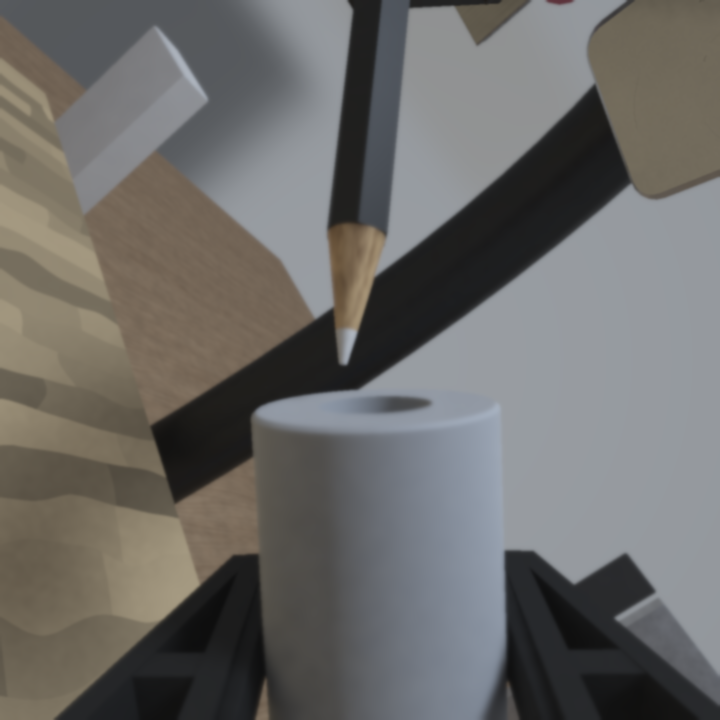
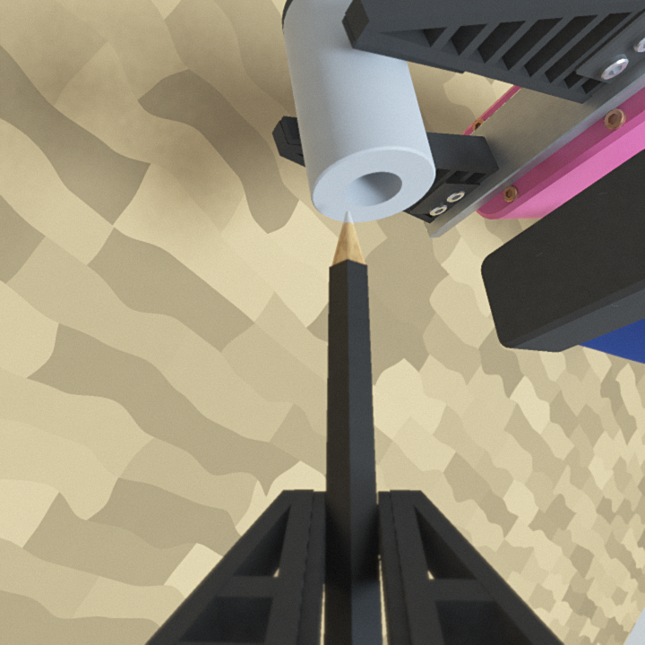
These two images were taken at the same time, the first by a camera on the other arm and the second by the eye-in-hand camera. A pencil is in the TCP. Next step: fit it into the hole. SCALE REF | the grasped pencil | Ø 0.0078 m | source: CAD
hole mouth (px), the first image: [374, 404]
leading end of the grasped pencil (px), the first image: [342, 364]
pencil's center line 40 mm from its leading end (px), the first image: [376, 47]
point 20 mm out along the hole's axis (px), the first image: [366, 203]
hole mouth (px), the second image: [373, 190]
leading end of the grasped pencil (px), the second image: [347, 212]
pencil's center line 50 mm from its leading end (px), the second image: [351, 470]
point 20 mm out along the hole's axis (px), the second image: [393, 282]
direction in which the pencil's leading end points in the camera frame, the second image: [0.02, -0.84, 0.54]
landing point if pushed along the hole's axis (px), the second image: [344, 195]
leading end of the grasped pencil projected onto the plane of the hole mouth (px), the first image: [344, 398]
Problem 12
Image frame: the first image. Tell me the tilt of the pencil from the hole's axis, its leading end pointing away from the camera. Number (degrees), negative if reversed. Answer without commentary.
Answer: -15
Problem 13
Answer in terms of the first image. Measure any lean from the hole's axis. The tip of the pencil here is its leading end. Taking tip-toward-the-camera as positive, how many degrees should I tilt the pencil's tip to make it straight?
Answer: -15 degrees
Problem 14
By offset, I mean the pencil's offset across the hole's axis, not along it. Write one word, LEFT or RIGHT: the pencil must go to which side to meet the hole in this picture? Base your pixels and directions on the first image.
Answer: RIGHT
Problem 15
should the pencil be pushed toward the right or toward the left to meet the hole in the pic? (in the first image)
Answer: toward the right
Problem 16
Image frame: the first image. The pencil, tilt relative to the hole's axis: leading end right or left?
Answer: left
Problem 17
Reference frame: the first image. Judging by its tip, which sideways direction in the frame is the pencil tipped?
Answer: Left
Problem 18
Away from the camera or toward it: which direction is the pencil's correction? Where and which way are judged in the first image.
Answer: Toward the camera.
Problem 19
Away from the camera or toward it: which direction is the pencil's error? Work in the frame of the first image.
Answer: Away from the camera.
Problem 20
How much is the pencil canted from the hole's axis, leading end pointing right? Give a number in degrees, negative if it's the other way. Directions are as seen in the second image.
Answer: 7
